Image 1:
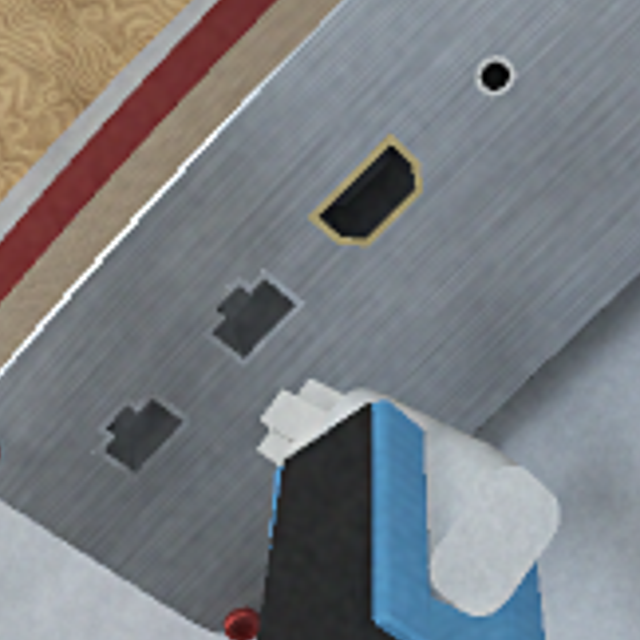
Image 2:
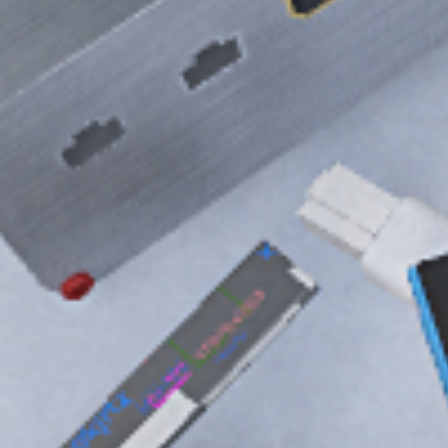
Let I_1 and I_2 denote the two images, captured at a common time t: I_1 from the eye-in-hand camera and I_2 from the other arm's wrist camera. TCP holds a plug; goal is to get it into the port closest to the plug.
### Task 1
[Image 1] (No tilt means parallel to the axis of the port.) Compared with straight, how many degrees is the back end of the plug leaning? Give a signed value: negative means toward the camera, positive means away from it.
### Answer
-8°

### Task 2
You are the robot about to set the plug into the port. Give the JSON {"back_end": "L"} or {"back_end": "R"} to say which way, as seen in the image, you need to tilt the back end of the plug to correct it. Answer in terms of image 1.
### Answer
{"back_end": "L"}

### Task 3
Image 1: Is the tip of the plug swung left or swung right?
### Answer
It's swung left.

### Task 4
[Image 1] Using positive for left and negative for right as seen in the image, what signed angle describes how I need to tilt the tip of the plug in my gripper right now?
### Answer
-16°
